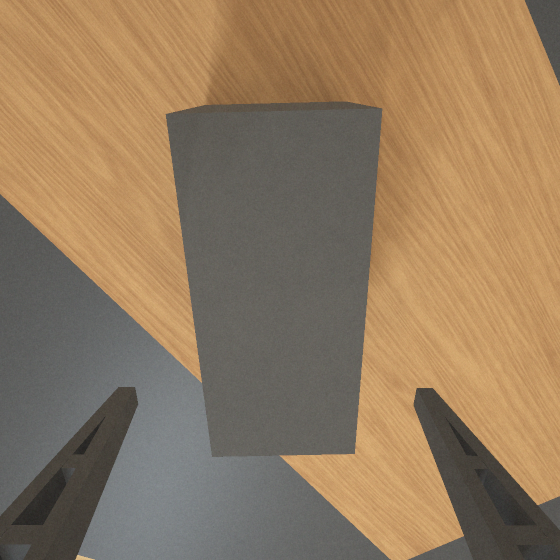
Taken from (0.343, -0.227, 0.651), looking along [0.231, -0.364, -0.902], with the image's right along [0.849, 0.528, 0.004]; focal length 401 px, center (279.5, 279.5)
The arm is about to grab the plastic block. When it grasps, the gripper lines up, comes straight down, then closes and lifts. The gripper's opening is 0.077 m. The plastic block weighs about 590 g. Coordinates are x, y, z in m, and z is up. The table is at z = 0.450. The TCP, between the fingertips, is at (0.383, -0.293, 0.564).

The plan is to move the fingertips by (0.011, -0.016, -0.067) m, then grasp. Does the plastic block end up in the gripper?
Yes

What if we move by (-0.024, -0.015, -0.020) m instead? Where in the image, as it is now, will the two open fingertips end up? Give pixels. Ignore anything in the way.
(68, 354) and (309, 355)

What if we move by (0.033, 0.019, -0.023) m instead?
(275, 348) and (507, 349)

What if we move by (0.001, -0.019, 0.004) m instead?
(108, 451) and (379, 452)

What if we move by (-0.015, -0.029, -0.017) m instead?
(75, 399) and (306, 400)

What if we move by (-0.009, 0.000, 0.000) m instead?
(103, 381) and (388, 383)

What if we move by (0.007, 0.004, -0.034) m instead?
(189, 328) and (407, 329)

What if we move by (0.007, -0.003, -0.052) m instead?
(191, 318) and (383, 319)
